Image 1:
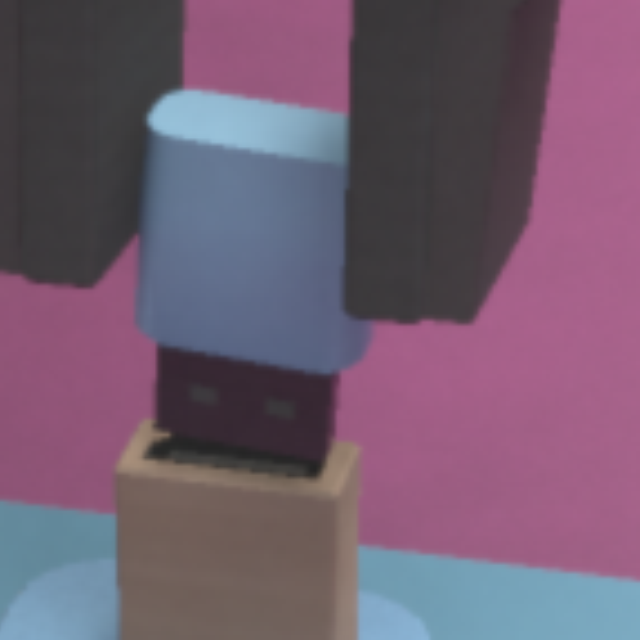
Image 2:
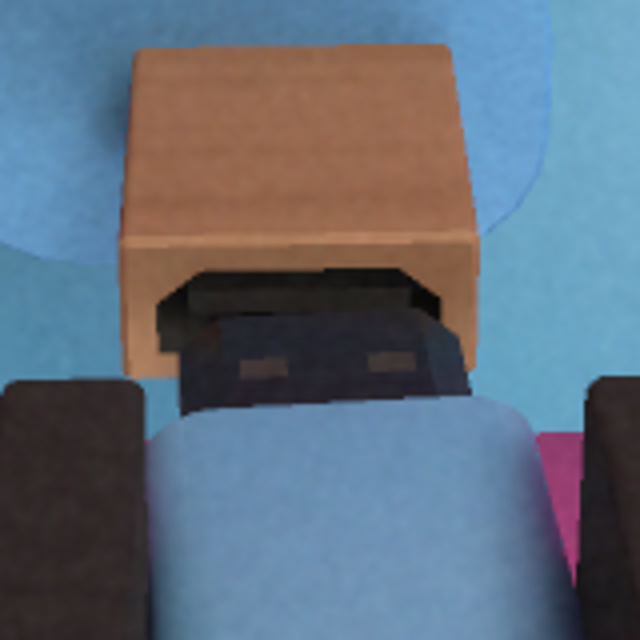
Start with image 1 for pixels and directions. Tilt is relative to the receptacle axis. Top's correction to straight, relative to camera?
2° away from the camera.
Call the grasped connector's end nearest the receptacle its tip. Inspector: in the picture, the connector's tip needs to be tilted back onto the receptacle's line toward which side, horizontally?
Right
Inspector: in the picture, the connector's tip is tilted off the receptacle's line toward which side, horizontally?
Left
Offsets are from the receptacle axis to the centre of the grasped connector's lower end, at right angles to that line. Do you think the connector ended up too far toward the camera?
Yes
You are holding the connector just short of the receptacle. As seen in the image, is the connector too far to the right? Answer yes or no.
Yes
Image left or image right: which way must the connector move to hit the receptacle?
Image left
